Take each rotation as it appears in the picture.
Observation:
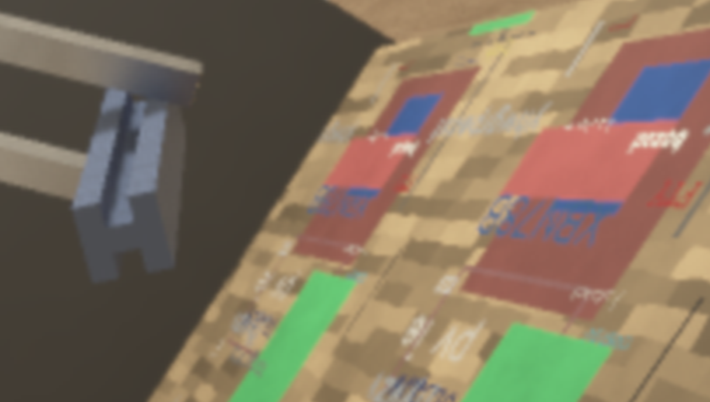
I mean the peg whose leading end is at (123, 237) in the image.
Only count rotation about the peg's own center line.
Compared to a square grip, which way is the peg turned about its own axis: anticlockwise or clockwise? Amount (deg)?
anticlockwise, 28.7°
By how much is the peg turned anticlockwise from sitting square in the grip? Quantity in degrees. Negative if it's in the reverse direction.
28.7
